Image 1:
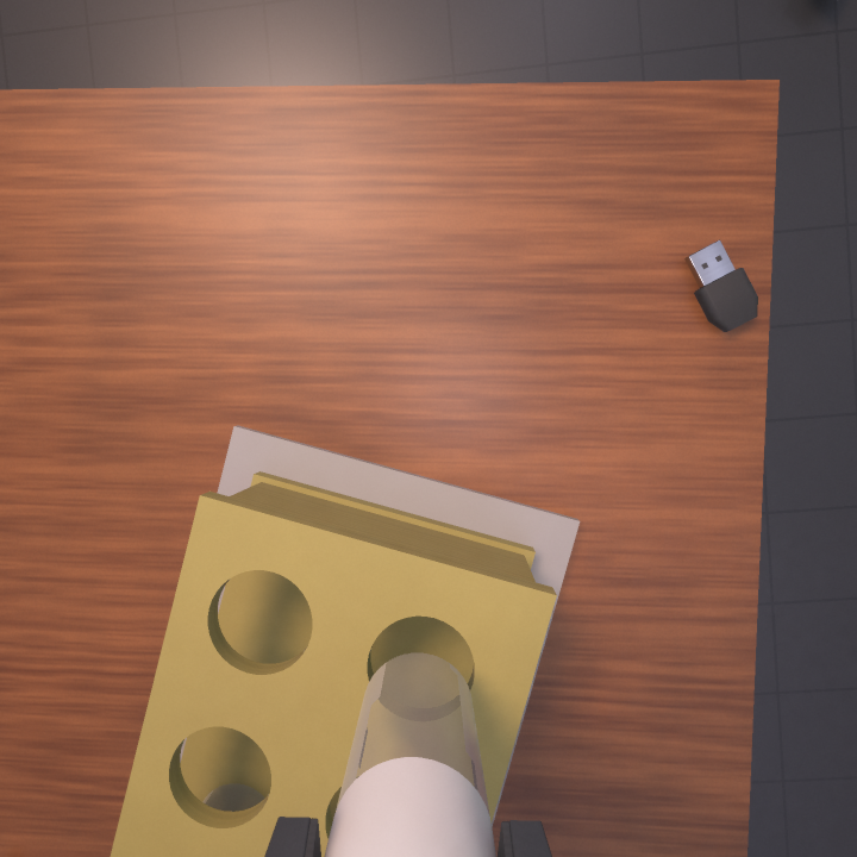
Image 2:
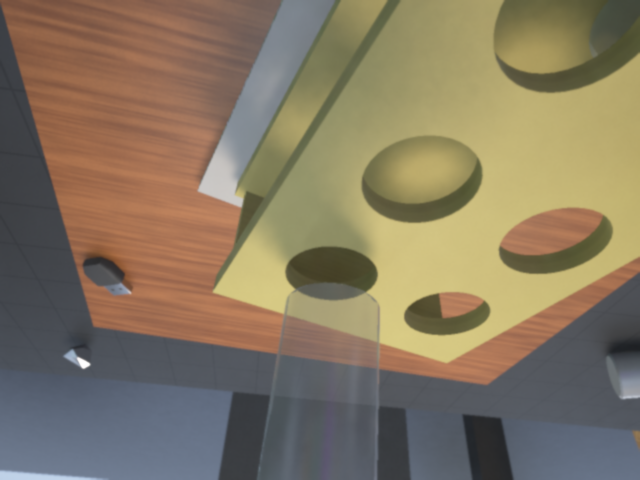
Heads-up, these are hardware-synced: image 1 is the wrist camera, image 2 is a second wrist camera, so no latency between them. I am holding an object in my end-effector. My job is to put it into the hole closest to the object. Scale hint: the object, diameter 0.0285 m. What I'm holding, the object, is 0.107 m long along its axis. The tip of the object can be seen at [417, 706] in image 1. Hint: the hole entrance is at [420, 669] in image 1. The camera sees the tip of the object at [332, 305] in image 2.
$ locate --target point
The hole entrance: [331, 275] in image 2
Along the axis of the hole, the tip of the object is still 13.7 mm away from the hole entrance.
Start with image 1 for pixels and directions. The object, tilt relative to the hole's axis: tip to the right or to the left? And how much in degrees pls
2 deg left

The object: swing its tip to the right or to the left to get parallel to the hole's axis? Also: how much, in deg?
2 deg right

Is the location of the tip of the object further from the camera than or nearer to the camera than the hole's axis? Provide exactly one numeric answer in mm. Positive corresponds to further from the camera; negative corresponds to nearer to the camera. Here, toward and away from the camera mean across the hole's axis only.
3.8

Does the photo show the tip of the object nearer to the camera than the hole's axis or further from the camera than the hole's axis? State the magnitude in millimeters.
3.8 mm further

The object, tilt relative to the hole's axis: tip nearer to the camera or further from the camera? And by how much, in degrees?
3 deg further

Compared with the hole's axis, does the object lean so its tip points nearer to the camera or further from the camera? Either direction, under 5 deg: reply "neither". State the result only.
neither
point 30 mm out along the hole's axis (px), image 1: [413, 723]
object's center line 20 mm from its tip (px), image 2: [327, 368]
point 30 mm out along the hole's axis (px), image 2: [328, 361]
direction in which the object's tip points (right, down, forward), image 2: [0.10, -0.79, 0.60]
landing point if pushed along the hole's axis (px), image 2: [333, 268]
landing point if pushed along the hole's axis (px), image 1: [420, 682]

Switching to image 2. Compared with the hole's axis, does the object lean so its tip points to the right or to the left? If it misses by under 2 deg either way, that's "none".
right

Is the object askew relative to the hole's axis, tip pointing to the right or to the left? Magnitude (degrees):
3 deg right

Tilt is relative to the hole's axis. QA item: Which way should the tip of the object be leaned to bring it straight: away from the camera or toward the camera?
The tip should be leaned 2° away from the camera.
